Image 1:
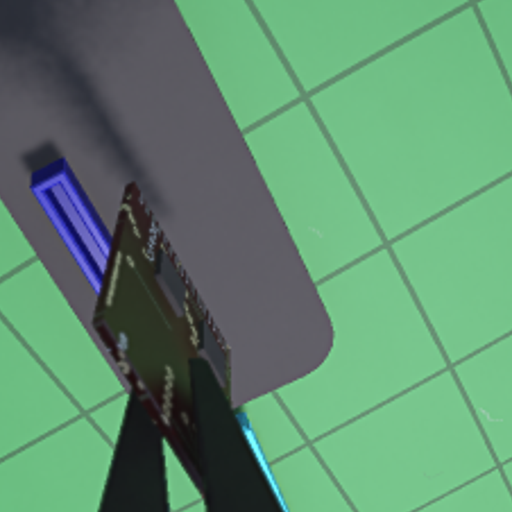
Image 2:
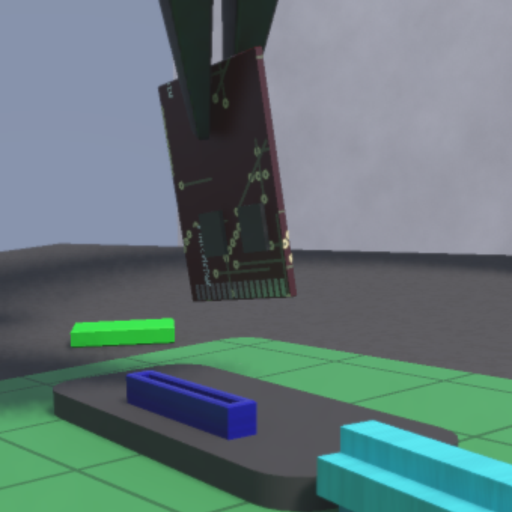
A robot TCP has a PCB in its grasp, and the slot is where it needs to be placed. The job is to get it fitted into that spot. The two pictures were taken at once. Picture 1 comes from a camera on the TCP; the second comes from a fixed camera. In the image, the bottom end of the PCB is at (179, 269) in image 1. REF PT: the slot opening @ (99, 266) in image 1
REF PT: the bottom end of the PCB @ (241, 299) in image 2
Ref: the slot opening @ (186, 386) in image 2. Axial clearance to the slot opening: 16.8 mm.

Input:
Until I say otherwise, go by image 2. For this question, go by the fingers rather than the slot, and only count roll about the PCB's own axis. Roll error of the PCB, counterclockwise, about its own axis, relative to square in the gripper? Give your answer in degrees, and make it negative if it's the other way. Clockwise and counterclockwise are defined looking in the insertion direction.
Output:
22.5
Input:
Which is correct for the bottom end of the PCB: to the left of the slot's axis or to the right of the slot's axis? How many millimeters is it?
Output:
12.1 mm right
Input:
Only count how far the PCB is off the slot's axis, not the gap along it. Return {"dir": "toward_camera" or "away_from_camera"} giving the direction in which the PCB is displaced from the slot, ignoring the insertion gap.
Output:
{"dir": "away_from_camera"}
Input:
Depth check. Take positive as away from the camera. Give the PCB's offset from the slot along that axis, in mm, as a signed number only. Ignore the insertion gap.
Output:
+9.4
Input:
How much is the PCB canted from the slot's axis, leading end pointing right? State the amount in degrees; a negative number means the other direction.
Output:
7.9
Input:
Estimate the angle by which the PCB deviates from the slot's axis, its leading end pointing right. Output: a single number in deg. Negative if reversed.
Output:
7.9
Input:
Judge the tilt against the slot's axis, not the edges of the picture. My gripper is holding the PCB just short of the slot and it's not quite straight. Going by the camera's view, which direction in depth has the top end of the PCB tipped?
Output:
Away from the camera
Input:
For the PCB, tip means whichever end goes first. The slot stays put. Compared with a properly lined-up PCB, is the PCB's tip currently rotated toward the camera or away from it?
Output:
The tip is rotated 2.7° toward the camera.
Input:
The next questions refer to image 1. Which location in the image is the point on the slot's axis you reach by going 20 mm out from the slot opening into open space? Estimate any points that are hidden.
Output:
(103, 321)
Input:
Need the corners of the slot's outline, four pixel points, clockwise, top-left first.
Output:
(44, 192), (59, 184), (150, 334), (137, 340)
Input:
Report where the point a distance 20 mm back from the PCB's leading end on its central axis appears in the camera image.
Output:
(175, 325)
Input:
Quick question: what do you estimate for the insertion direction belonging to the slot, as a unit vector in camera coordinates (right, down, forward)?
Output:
[-0.09, -0.54, 0.84]
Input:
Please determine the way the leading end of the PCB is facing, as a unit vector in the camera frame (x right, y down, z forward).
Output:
[0.04, -0.48, 0.88]
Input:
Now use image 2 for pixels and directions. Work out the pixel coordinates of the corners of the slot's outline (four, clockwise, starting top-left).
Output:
(137, 373), (148, 372), (243, 400), (230, 402)
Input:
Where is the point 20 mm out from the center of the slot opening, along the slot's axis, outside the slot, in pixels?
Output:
(183, 292)
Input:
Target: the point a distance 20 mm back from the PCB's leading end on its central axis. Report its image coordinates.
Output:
(227, 206)
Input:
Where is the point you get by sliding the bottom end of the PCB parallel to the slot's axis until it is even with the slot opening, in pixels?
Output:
(242, 375)
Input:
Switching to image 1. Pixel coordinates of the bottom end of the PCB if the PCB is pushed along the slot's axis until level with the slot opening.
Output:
(170, 226)
